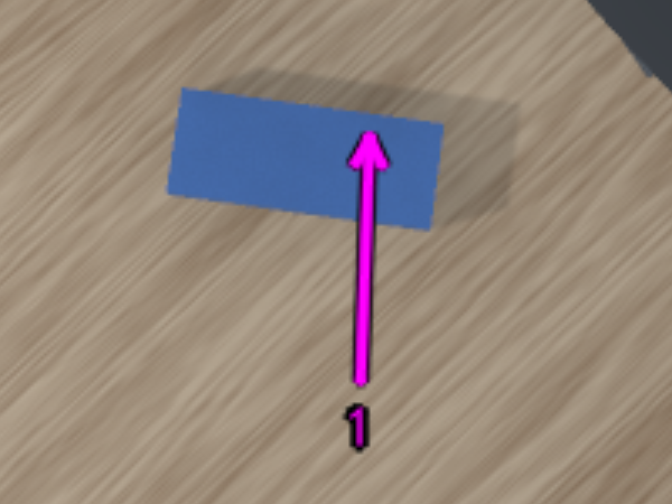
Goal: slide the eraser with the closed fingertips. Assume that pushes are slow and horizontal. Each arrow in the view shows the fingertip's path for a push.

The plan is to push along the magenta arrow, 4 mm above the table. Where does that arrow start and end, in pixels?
From (360, 380) to (369, 137)

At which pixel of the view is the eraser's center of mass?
(305, 160)

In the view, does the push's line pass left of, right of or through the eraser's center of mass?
Right of it

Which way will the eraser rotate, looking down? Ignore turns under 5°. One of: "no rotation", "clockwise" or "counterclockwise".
counterclockwise
